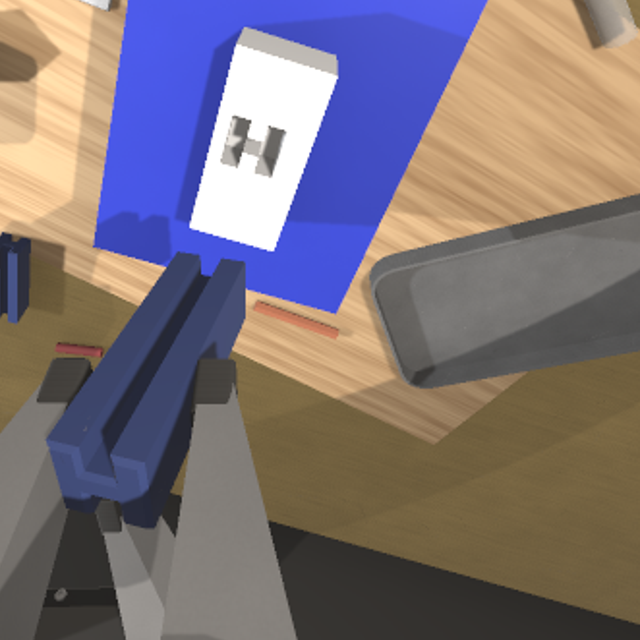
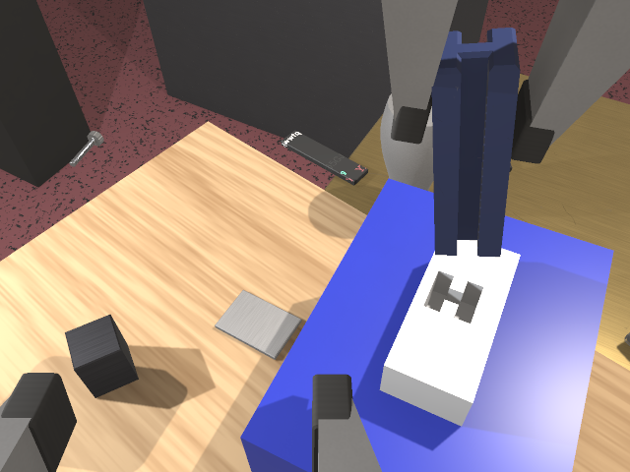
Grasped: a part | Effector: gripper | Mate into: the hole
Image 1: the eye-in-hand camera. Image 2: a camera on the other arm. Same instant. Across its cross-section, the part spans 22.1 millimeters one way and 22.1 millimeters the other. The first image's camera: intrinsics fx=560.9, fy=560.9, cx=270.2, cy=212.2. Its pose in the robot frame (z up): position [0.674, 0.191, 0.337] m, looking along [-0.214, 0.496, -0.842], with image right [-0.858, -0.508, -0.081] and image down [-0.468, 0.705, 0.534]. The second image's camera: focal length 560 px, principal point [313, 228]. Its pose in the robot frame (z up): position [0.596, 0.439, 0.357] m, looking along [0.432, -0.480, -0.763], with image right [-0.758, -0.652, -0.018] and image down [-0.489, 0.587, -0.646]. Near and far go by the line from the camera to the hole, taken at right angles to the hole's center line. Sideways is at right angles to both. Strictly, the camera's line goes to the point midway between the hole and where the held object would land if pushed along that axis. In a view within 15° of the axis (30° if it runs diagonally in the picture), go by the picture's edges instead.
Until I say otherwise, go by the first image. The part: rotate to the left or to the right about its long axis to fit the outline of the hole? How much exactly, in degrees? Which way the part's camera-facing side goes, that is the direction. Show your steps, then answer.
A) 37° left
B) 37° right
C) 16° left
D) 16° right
Across its leading end, its midline runs from [184, 278] to [242, 287]
Matched to the hole, that would run from [185, 271] to [241, 294]
So it's rolled about 16° to the left
Final answer: D

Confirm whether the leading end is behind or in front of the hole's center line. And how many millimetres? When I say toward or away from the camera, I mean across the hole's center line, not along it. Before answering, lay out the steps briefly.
The first image: leading end at [213, 283], hole at [252, 147]
The second image: leading end at [467, 235], hole at [454, 296]
Let g be the gap along the axis, d the offset away from the first image's camera, and s the offset to the right in the first image
s ≈ -1.7 mm
In the first image it looks 45.3 mm out along the axis: 0.45 g + 0.89 d + 0.01 s = 45.3
In the second image it looks 22.6 mm out along the axis: 0.58 g - 0.82 d - 0.01 s = 22.6
Solving: g = 64.7 mm, d = 18.2 mm
Final answer: 18.2 mm behind

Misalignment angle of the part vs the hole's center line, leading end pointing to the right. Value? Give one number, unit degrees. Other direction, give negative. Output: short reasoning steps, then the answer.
Leading end at [213, 283]
50 mm back along its center line: [148, 401]
If it were straight, that would be at [179, 412]
The difference has a component of 33.5 px to the left
At about 4.06 px/mm, that's 33.5 / 4.06 = 8.3 mm
Its tail end leans asin(8.3 / 50) = 10° that way, so its leading end points to the right
Final answer: 10

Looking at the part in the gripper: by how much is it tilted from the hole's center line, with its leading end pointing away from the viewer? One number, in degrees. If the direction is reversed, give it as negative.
1

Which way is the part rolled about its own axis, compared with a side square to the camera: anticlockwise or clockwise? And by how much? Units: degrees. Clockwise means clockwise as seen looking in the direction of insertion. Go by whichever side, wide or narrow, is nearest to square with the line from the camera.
25° anticlockwise
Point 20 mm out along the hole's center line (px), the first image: [247, 170]
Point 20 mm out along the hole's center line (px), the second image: [461, 271]
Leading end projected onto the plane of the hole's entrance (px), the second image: [439, 326]
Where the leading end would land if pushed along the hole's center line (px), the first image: [239, 184]
